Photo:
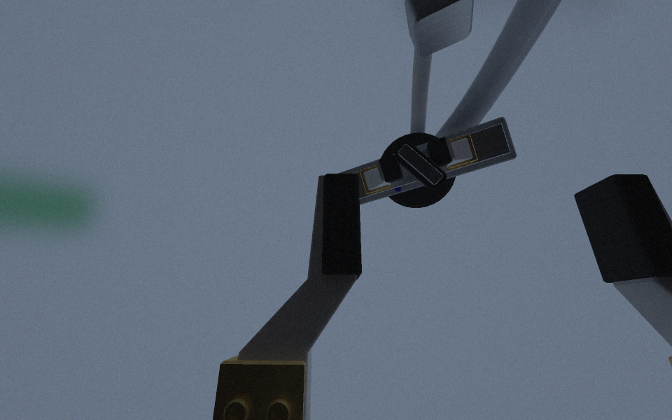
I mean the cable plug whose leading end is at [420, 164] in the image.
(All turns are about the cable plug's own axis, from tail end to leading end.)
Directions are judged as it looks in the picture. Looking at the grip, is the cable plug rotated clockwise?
No
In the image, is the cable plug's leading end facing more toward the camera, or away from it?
Toward
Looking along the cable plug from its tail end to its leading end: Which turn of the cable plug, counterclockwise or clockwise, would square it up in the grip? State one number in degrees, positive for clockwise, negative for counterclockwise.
-30.7
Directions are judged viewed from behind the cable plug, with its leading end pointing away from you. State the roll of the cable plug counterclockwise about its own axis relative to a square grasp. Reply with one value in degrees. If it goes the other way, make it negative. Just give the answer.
-30.7
